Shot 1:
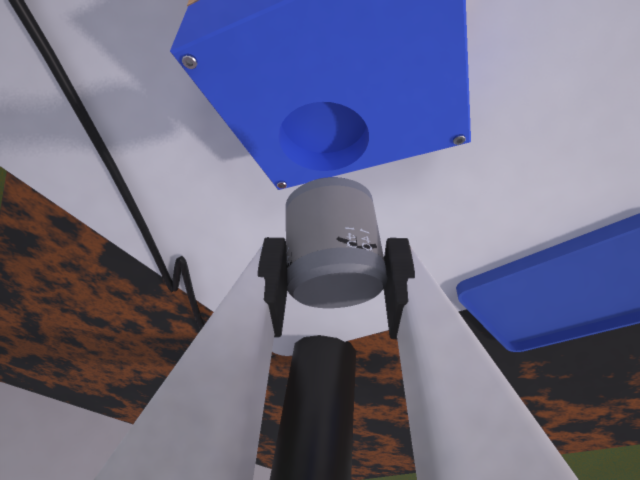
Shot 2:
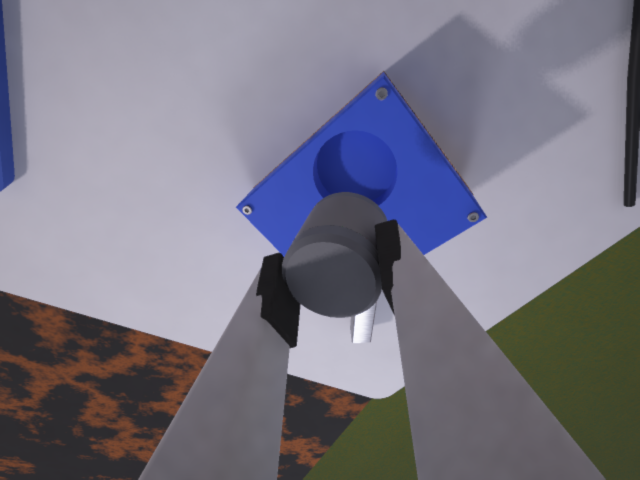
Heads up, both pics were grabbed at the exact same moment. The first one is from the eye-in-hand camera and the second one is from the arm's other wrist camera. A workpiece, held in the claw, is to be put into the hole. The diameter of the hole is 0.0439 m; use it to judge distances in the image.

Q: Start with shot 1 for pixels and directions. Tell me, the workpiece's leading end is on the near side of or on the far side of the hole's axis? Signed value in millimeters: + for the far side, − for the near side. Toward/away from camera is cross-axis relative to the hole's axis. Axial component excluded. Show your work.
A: Shot 1: leading end at [328, 202], hole at [323, 140]
Shot 2: leading end at [348, 228], hole at [354, 173]
Let g be the gap along the axis, d the offset away from shot 1's camera, and s the offset to the right in shot 1
s ≈ 2.4 mm
In shot 1 it looks 23.9 mm out along the axis: 0.68 g + 0.73 d - 0.01 s = 23.9
In shot 2 it looks 22.6 mm out along the axis: 0.3 g - 0.83 d + 0.47 s = 22.6
Solving: g = 45.4 mm, d = -9.5 mm
Final answer: -9.5

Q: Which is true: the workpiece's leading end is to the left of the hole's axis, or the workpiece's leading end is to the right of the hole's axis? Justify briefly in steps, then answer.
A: Leading end at [328, 202], hole at [323, 140]
Gap along the axis ≈ 45.1 mm
Pushed straight in, it lands at [329, 124]
Its miss has a component of 5.2 px right
Scale that way ≈ 2.11 px/mm
Offset = 5.2 / 2.11 = 2.5 mm
Final answer: right

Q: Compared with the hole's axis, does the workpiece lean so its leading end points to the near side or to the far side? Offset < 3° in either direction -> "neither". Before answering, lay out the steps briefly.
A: If it were straight, the workpiece would be seen about 53° from end-on
It's seen about 53° from end-on
Its rear end leans 53 - 53 = 0°
Final answer: neither

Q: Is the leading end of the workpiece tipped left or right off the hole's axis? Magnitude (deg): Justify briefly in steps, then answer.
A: Leading end at [328, 202]
30 mm back along its center line: [335, 270]
If it were straight, that would be at [328, 271]
The difference has a component of 7.7 px right
At about 2.84 px/mm, that's 7.7 / 2.84 = 2.7 mm
Its rear end leans asin(2.7 / 30) = 5° that way, so its leading end points left
Final answer: 5° left
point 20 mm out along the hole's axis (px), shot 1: [323, 171]
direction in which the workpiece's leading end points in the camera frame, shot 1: [-0.07, -0.85, 0.52]
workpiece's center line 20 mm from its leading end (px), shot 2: [339, 253]
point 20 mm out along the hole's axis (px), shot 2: [351, 186]
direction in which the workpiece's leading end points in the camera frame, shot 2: [0.23, -0.49, 0.84]
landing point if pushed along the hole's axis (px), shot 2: [355, 191]

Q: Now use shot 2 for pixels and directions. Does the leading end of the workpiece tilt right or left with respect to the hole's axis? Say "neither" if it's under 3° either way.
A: right
